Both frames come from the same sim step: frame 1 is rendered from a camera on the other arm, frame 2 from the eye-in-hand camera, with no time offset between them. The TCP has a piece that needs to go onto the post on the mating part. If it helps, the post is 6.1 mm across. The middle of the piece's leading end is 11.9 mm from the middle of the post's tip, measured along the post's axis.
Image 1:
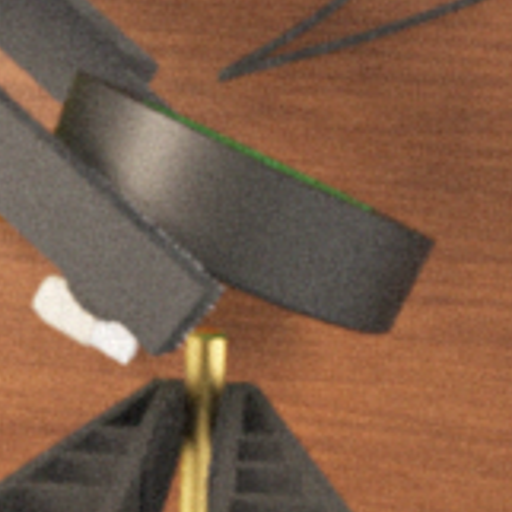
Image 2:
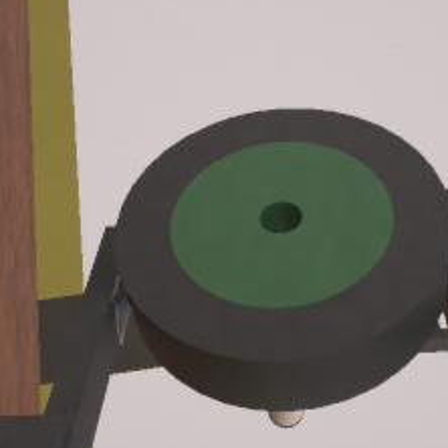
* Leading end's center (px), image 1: (219, 250)
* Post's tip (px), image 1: (208, 330)
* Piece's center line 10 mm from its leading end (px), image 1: (247, 187)
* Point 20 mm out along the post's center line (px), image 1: (214, 194)
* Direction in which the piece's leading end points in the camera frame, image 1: [-0.42, 0.88, 0.24]
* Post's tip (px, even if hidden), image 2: (296, 295)
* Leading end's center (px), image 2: (287, 273)
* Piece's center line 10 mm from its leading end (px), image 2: (283, 236)
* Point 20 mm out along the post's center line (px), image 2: (299, 261)
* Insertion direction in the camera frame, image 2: [0.00, 0.40, 0.92]
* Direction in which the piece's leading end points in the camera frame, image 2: [0.09, 0.70, 0.71]
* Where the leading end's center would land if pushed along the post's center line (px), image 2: (286, 293)
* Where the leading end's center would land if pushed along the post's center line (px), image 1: (215, 329)
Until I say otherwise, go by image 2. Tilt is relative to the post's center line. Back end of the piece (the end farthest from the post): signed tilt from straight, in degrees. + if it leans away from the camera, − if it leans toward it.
20°
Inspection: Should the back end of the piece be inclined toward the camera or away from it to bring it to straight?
The back end should be inclined 20° toward the camera.
